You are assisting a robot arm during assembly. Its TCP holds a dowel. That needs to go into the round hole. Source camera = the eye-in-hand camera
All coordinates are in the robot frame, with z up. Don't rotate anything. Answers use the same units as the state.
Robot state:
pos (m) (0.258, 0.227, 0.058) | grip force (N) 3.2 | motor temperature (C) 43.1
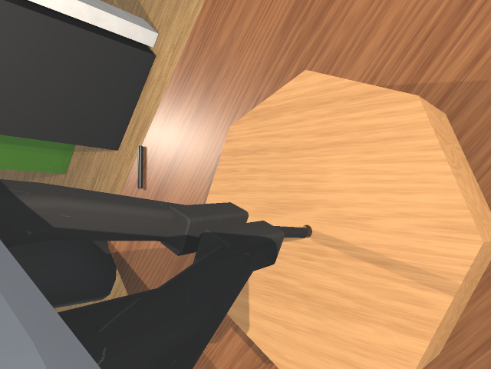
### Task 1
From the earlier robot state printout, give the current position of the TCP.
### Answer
(0.258, 0.227, 0.058)

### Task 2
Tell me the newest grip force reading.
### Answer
3.2 N

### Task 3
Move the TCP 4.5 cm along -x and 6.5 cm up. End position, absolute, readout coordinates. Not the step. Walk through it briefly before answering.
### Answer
Now at (0.258, 0.227, 0.058)
Move by (-0.045, 0.000, 0.065)
x: 0.258 - 0.045 = 0.213
y: 0.227 + 0.000 = 0.227
z: 0.058 + 0.065 = 0.123
Answer: (0.213, 0.227, 0.123)
